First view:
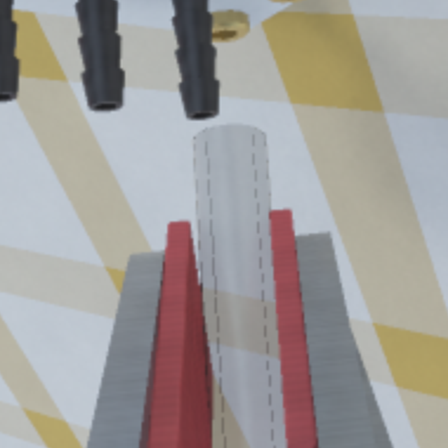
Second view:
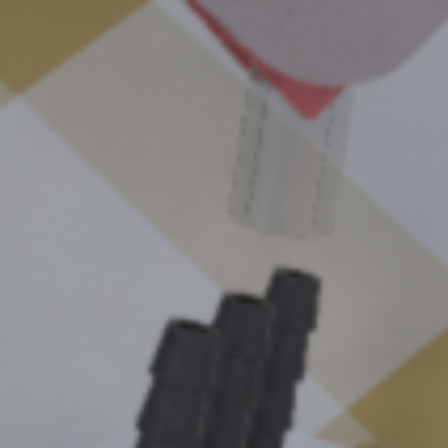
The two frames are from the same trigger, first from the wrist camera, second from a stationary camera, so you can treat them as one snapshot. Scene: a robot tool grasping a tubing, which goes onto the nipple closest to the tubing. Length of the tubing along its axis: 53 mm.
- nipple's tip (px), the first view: (202, 115)
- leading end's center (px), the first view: (229, 136)
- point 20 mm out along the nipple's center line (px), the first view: (221, 303)
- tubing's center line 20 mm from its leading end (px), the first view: (241, 325)
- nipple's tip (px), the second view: (297, 274)
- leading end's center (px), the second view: (279, 222)
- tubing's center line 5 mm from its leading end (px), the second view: (291, 154)
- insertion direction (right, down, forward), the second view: [-0.24, 0.97, 0.02]
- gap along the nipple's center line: 2.9 mm
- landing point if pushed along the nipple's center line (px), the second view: (270, 262)
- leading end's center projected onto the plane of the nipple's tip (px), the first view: (226, 109)
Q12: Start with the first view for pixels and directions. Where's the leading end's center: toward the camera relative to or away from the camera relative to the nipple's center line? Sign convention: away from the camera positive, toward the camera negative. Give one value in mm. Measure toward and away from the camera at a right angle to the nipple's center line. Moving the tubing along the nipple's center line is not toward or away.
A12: -1.3
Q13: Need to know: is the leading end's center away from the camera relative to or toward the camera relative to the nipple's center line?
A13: toward
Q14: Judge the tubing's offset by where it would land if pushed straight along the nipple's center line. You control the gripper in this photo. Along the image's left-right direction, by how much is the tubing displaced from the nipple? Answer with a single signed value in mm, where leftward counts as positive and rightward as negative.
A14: -2.6 mm
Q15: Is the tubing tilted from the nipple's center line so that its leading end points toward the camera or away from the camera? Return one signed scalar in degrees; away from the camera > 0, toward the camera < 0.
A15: 5
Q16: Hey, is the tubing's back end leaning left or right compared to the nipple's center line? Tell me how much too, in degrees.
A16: 2° left
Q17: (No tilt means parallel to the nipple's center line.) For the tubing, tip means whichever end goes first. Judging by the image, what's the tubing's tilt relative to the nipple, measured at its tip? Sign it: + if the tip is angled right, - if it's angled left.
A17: 2°
